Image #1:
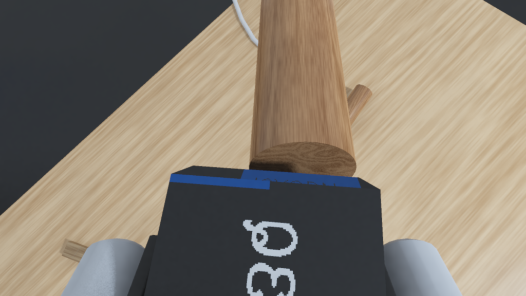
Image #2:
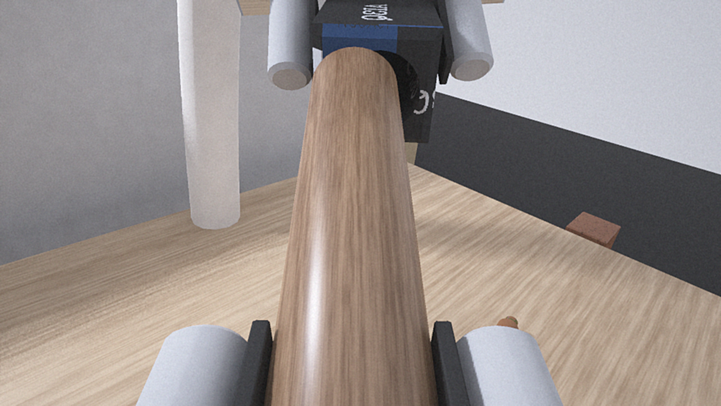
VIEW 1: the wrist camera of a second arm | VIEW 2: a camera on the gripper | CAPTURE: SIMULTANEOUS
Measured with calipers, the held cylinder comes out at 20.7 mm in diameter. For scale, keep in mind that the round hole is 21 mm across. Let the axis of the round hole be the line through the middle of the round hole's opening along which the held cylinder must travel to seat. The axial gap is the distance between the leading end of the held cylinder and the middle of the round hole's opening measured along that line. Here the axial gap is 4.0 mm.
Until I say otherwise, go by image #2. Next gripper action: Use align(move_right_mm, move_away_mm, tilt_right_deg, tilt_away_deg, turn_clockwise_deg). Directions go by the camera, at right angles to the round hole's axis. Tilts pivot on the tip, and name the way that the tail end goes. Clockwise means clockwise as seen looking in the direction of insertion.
align(6.1, 1.9, -4, -9, 0)
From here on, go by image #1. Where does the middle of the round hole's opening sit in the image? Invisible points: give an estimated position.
(269, 191)
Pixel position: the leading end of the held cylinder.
(301, 170)
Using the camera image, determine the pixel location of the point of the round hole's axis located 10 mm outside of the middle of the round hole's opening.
(273, 145)
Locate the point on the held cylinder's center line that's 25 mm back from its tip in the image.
(298, 78)
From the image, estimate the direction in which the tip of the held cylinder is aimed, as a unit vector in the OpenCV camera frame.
[-0.04, 0.84, -0.53]
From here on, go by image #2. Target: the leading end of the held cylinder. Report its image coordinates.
(354, 88)
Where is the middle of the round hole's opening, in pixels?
(378, 92)
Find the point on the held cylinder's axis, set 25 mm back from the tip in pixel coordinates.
(353, 152)
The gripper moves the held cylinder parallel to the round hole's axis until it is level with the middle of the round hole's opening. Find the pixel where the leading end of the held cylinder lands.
(355, 82)
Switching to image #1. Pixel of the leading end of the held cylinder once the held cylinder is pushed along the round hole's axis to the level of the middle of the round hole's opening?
(300, 191)
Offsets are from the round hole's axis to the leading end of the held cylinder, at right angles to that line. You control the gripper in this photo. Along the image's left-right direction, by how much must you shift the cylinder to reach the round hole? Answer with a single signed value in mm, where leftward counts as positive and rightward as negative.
+6.0 mm
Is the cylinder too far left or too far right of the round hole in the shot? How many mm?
Right, 6.0 mm
